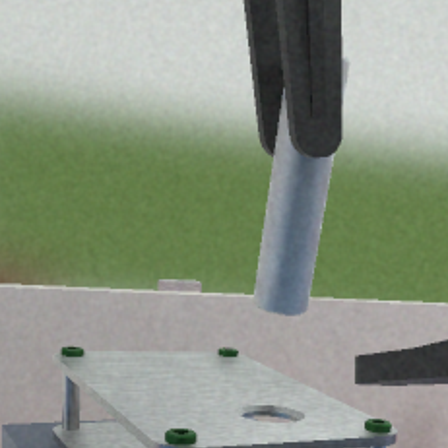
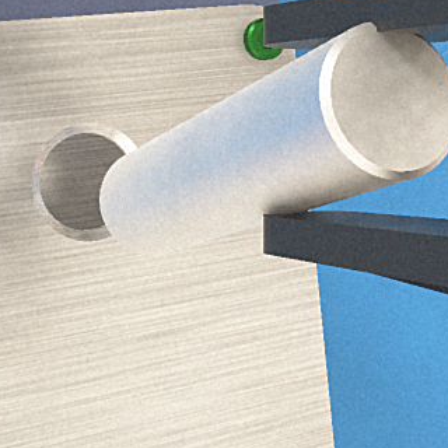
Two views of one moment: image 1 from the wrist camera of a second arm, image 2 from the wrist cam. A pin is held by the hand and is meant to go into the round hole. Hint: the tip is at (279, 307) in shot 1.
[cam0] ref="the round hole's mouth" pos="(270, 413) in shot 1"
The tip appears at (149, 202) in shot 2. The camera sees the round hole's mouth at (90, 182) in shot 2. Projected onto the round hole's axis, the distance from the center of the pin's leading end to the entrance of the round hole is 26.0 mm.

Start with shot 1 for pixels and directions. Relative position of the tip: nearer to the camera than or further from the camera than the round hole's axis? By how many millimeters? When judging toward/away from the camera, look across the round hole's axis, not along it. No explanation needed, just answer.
Further, 1.6 mm
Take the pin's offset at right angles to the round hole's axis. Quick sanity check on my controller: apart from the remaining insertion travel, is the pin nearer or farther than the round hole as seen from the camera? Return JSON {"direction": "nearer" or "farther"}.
{"direction": "farther"}
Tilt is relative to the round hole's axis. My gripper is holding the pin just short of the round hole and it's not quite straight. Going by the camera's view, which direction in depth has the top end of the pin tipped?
Toward the camera
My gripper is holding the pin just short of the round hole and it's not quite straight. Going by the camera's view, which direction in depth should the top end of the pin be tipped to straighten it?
Away from the camera
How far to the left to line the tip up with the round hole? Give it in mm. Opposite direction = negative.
0.2
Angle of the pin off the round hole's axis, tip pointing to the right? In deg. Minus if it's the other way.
-4
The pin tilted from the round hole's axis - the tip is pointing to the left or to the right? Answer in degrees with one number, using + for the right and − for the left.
-4
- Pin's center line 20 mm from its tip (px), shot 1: (293, 224)
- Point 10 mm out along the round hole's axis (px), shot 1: (273, 373)
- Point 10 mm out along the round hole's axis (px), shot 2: (113, 185)
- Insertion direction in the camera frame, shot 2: [-0.47, 0.00, 0.89]
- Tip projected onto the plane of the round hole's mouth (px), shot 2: (85, 192)
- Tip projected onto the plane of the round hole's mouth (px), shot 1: (271, 411)
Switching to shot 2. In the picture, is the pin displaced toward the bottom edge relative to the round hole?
Yes
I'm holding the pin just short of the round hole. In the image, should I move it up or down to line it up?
up
